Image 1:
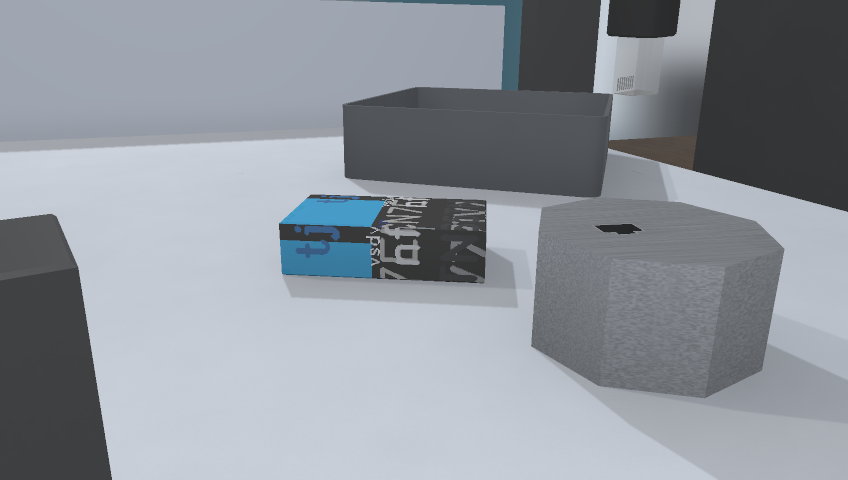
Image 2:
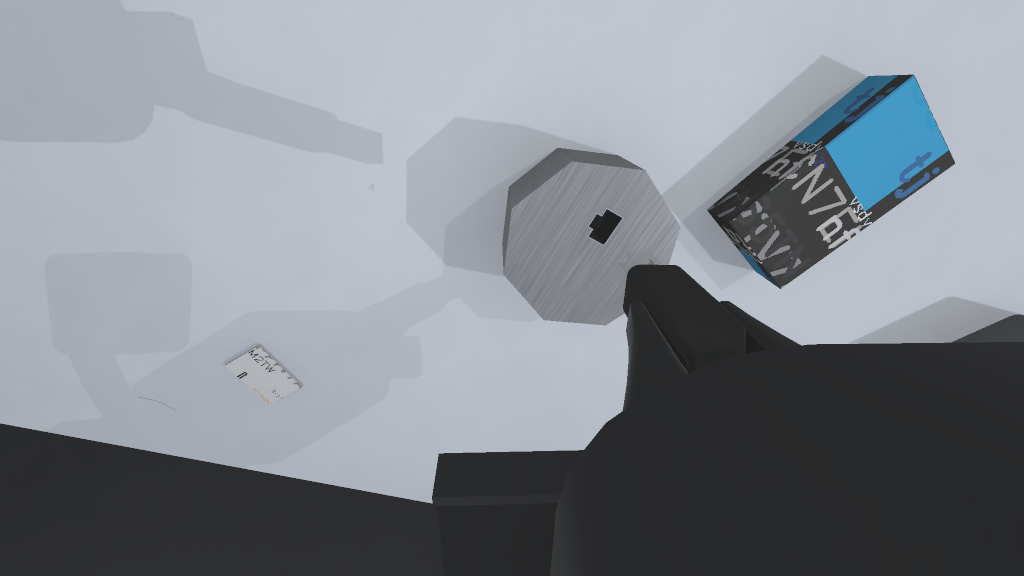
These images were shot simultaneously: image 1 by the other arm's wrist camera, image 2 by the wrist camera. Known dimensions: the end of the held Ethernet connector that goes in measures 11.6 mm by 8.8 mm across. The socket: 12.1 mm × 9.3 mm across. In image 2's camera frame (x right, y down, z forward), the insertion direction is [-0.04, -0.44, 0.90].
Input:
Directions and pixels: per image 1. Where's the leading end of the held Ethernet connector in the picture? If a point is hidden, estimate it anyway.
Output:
[634, 92]

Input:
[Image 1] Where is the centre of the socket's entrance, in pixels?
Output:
[618, 228]

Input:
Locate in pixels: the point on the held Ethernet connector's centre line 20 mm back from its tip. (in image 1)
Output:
[643, 16]

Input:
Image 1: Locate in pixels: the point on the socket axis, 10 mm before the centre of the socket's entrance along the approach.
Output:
[621, 194]

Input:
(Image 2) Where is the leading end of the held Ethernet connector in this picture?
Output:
[635, 270]

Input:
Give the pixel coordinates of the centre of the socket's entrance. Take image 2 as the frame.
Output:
[605, 227]

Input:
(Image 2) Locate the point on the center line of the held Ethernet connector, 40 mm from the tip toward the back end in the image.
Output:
[690, 338]

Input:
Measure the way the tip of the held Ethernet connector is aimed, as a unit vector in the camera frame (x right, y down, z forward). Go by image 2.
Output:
[0.00, -0.39, 0.92]

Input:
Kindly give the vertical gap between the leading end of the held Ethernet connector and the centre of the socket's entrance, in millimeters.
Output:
38.8 mm

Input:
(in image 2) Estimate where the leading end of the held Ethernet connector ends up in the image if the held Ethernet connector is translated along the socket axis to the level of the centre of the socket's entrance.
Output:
[604, 229]

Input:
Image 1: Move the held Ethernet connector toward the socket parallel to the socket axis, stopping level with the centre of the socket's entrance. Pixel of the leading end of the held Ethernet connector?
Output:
[620, 228]

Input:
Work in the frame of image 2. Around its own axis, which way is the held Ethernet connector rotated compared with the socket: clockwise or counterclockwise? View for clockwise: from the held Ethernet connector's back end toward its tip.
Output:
Counterclockwise

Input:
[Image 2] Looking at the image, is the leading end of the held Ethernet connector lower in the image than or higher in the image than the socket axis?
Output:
Lower

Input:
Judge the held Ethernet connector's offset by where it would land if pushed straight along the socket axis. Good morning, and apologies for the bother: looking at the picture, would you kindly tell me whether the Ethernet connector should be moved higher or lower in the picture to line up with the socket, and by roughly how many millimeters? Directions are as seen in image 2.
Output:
Higher, by 0.7 mm

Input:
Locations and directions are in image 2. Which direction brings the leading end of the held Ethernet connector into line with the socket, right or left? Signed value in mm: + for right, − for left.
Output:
0.4

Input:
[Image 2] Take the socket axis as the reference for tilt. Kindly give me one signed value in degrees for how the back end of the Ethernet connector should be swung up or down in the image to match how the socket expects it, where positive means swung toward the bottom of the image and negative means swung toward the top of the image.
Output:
+3°

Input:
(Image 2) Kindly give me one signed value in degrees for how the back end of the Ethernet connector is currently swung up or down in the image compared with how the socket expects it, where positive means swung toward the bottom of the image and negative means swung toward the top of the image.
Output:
-3°

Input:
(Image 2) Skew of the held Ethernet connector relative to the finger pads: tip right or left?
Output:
Right

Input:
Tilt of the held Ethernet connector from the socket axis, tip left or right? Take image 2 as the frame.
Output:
Right

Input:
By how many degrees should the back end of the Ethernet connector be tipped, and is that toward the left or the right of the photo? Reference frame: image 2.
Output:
2°, toward the right.
